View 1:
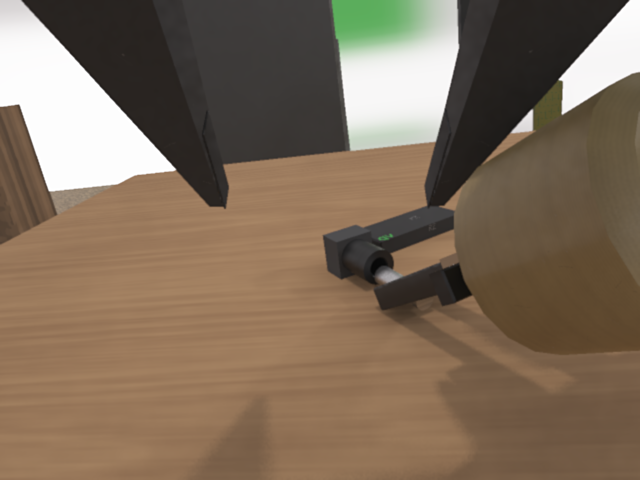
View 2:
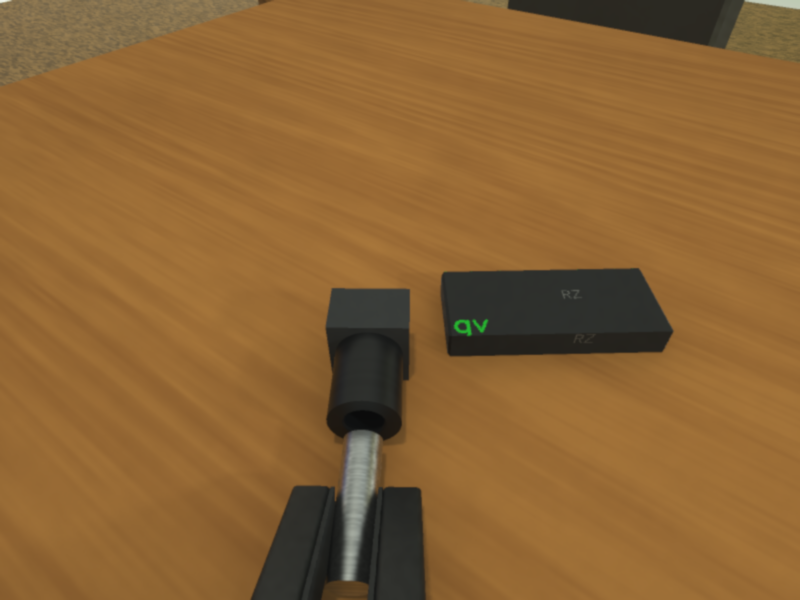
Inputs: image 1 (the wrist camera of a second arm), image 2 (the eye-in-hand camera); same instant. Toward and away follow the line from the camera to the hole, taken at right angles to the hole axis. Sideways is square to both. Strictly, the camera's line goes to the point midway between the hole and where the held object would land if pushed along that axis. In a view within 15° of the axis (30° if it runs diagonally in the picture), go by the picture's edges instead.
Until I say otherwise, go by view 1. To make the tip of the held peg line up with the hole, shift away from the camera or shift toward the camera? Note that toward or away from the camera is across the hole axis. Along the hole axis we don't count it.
toward

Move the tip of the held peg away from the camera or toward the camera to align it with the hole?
toward

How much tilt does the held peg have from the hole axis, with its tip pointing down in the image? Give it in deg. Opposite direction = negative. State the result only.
-1.3
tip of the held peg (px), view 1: (382, 275)
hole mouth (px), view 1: (379, 267)
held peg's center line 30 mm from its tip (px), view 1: (417, 295)
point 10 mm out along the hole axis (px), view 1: (390, 273)
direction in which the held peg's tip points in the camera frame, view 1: [-0.46, -0.27, 0.85]
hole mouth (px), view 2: (364, 422)
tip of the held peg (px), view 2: (363, 440)
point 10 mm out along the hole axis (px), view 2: (361, 457)
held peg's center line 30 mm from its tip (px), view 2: (351, 560)
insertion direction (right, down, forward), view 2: [0.02, -0.69, 0.72]
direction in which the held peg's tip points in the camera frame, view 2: [0.04, -0.70, 0.71]
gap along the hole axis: 3 mm
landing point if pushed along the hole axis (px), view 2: (364, 430)
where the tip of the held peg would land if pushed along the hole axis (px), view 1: (379, 273)
